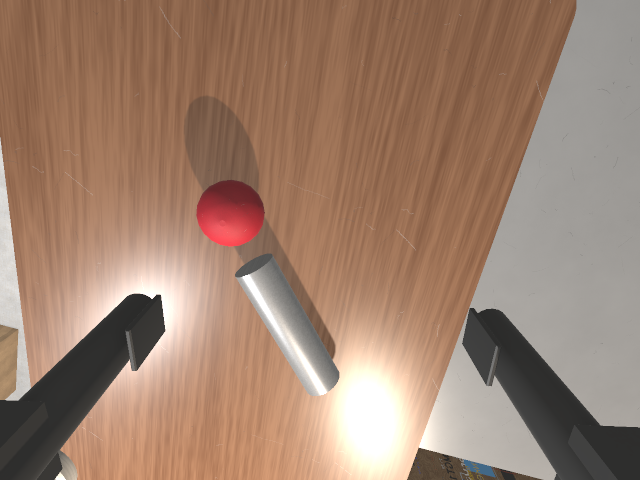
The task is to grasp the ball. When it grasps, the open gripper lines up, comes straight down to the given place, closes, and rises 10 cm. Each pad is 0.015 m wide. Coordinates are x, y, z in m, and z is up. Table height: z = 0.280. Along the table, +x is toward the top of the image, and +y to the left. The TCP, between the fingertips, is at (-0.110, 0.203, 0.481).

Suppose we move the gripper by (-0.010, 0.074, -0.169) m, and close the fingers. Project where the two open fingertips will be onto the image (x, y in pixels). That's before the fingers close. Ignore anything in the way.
(161, 211) and (295, 217)

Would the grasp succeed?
Yes
